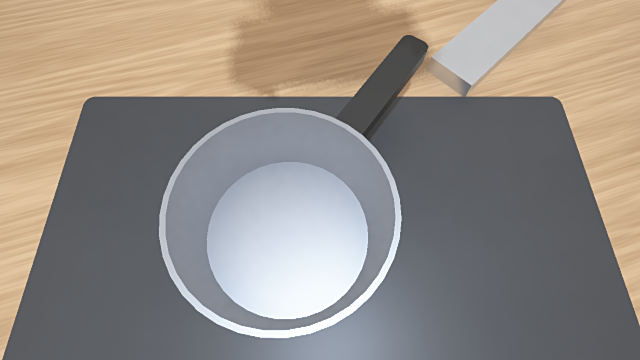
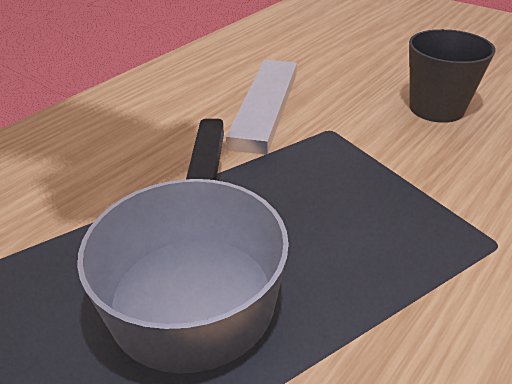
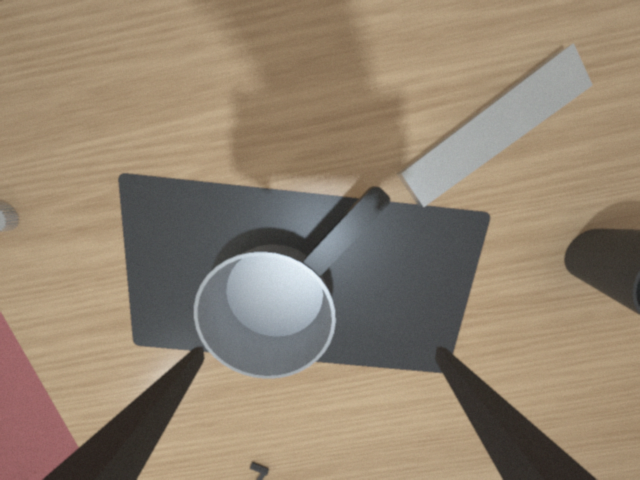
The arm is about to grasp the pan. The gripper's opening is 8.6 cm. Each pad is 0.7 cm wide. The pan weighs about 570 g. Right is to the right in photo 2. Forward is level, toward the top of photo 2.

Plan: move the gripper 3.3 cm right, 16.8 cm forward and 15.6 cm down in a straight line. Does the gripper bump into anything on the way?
No
